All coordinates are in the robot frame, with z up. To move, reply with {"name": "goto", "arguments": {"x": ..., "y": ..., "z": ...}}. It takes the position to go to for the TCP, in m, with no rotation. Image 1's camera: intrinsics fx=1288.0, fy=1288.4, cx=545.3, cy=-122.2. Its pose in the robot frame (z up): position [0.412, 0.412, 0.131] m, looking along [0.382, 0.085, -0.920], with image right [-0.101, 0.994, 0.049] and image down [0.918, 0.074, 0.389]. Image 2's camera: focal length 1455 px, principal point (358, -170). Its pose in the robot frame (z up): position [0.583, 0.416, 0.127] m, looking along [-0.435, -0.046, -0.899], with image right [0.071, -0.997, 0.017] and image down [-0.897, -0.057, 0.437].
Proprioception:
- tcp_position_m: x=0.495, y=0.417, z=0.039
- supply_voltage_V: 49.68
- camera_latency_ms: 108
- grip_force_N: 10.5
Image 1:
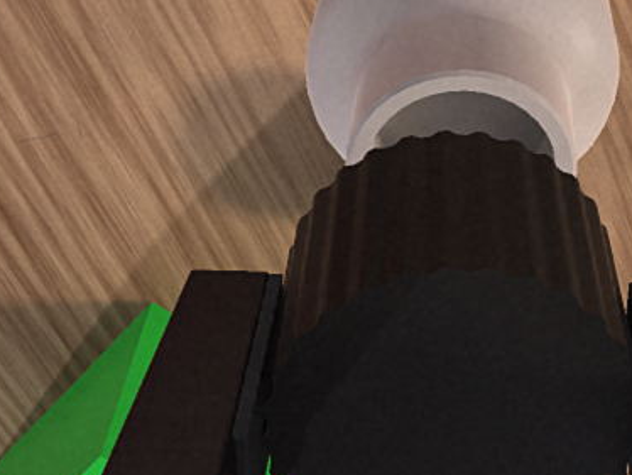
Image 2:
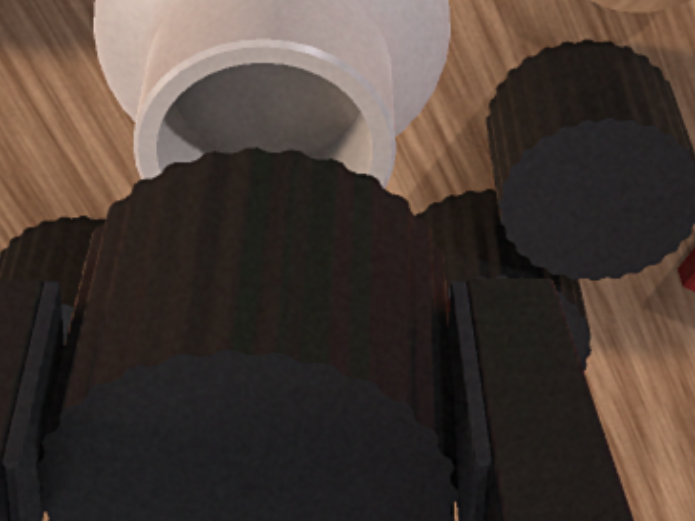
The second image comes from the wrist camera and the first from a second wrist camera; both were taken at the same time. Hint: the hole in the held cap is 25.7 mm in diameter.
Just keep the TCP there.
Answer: {"name": "goto", "arguments": {"x": 0.495, "y": 0.417, "z": 0.039}}
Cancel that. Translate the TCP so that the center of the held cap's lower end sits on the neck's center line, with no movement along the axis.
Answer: {"name": "goto", "arguments": {"x": 0.496, "y": 0.418, "z": 0.039}}
